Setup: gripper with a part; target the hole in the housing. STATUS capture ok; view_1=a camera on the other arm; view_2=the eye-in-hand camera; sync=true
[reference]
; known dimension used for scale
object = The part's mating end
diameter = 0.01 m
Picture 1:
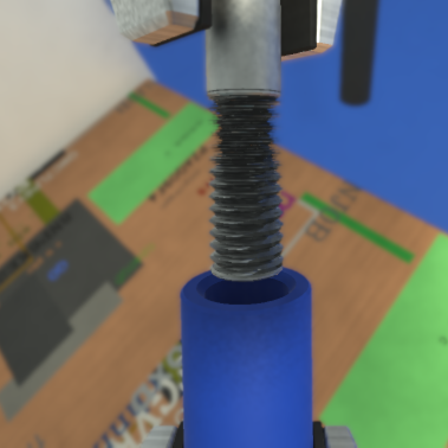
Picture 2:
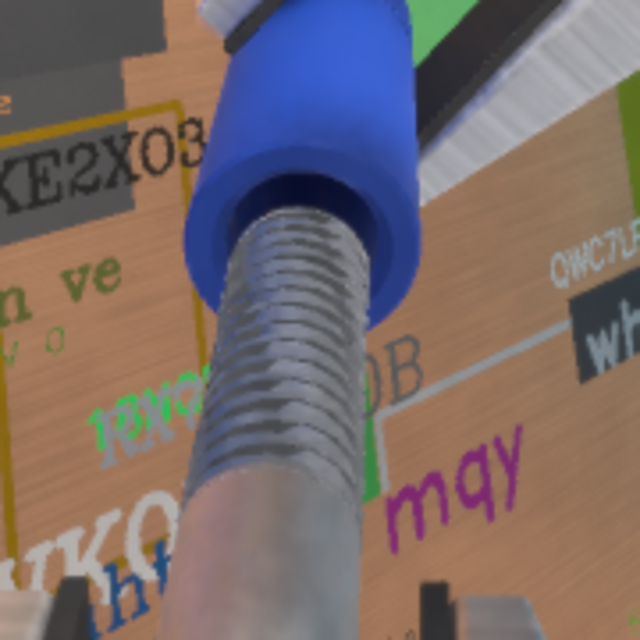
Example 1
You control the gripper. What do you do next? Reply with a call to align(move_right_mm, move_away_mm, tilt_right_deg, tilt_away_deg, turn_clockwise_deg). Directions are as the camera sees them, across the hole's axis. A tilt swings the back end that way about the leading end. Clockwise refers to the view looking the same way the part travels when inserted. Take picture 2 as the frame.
align(0.0, 0.1, 0, 0, 0)
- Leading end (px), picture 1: x=247, y=269
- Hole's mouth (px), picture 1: x=246, y=283
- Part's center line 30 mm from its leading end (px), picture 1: x=243, y=40
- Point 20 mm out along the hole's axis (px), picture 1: x=244, y=134
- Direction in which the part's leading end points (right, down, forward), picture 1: [0.01, 1.00, 0.06]
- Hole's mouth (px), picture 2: x=302, y=248
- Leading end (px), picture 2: x=299, y=264
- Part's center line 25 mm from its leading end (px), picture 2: x=265, y=573
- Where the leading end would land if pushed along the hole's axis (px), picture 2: x=301, y=247
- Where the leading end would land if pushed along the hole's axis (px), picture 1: x=247, y=283
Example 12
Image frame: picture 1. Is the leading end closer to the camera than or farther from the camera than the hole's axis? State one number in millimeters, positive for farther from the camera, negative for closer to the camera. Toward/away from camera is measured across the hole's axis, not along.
-0.1
